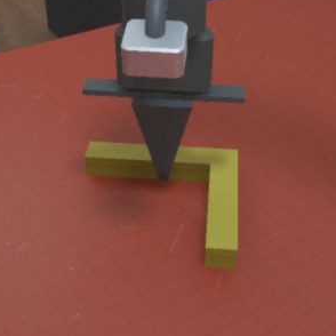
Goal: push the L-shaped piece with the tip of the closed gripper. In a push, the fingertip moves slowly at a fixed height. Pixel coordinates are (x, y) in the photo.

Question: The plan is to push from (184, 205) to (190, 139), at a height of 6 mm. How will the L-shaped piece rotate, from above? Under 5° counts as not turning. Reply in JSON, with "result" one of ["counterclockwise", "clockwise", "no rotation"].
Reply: {"result": "no rotation"}
